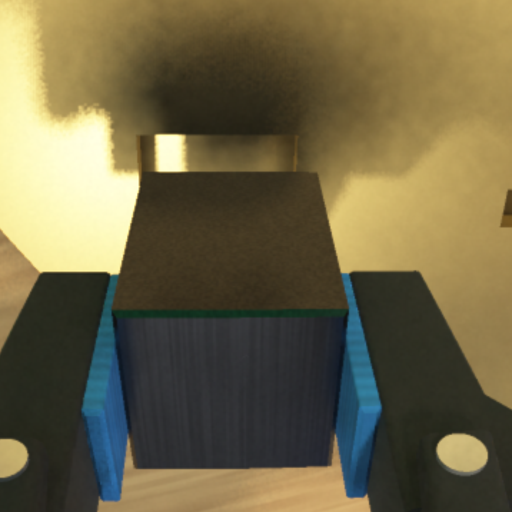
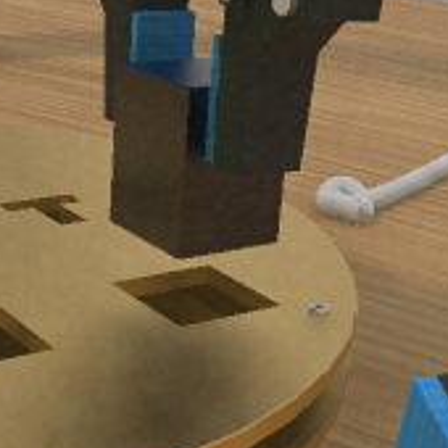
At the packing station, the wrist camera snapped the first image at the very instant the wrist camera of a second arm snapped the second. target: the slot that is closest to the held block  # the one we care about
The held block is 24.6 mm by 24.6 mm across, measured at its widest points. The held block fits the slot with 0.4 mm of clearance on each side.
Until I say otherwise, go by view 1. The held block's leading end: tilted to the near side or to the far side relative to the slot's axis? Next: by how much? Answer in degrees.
0°

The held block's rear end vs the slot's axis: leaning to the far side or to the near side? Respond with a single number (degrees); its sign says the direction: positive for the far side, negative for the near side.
0
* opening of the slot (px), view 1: [217, 206]
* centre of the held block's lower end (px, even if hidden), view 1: [229, 244]
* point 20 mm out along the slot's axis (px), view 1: [215, 274]
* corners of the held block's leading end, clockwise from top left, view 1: [147, 173], [312, 173], [303, 306], [156, 307]
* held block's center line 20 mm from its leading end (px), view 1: [230, 326]
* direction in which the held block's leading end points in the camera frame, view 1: [-0.09, -0.54, 0.84]
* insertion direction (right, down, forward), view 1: [-0.09, -0.54, 0.84]
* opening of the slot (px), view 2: [195, 293]
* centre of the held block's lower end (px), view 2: [192, 233]
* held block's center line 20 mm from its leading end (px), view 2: [199, 138]
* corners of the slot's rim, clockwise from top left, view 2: [110, 282], [208, 264], [281, 305], [180, 327]
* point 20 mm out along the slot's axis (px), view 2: [202, 201]
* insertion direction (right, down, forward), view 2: [-0.04, 0.91, 0.42]
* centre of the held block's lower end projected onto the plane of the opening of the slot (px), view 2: [188, 290]
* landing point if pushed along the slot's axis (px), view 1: [229, 204]

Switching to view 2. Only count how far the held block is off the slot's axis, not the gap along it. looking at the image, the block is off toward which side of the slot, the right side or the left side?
the left side
